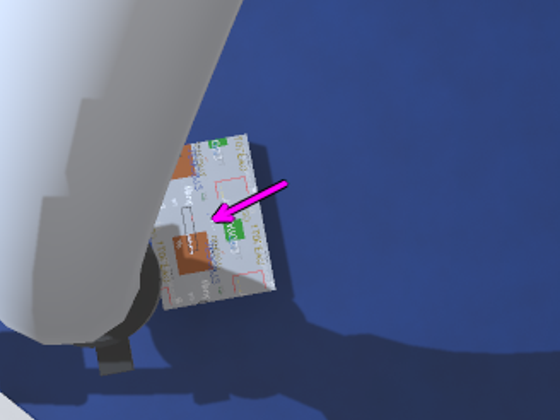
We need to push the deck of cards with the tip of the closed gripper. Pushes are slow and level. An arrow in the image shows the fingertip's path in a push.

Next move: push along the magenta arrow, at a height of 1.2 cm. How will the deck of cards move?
It slides along with almost no turn.

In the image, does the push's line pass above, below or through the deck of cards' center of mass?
Through it

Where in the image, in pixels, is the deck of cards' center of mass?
(204, 223)

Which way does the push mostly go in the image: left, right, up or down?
left
